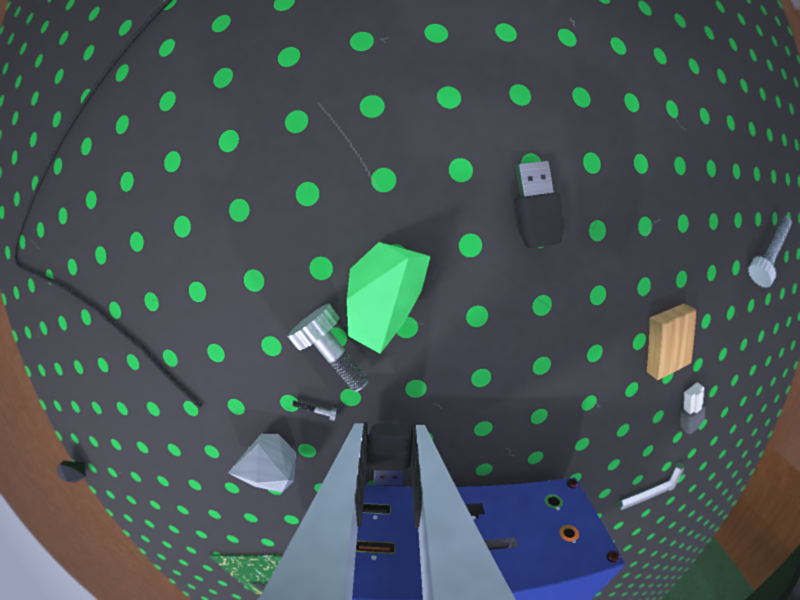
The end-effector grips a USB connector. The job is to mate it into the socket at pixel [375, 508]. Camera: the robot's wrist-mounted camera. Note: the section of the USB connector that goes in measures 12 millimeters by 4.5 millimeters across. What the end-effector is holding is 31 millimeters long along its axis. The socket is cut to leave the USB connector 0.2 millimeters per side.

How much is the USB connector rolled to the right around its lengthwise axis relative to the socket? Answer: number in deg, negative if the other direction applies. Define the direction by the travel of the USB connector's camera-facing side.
0
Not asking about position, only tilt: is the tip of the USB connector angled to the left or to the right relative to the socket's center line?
right
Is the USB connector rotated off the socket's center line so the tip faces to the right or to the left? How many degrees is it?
right, 3 degrees
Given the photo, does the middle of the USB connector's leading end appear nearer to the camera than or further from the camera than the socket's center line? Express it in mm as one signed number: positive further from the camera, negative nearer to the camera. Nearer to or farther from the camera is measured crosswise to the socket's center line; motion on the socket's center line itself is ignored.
7.2
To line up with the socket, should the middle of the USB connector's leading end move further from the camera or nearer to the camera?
nearer
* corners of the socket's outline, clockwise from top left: (361, 503), (389, 505), (389, 513), (360, 511)
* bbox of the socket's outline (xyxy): [360, 503, 389, 513]
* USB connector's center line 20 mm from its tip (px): (389, 449)
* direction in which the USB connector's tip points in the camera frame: [-0.03, 0.95, 0.30]
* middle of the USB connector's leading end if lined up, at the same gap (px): (376, 492)
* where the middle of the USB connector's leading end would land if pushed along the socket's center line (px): (386, 497)
